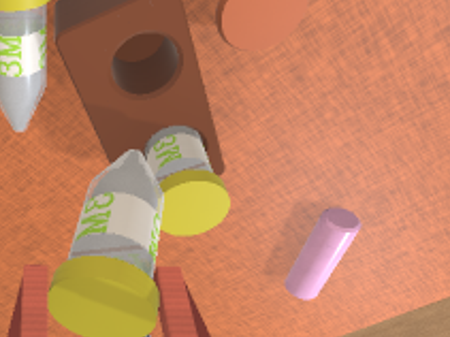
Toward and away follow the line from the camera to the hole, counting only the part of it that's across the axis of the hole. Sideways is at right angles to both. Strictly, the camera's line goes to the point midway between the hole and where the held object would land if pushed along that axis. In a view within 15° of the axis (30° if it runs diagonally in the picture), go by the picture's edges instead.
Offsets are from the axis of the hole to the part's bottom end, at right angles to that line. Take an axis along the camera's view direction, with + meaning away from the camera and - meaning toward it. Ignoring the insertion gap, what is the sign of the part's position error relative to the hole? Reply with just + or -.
+
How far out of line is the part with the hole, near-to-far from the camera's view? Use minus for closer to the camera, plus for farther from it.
+12.1 mm
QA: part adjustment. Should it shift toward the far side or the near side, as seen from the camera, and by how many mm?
Near side, 12.1 mm
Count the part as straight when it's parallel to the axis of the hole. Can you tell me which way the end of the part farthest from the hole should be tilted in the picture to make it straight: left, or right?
Right
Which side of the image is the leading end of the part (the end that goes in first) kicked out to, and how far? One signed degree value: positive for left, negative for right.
-14°
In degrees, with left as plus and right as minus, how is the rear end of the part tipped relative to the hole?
+14°
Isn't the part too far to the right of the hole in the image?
No
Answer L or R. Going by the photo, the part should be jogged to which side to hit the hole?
R
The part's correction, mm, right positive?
12.8 mm
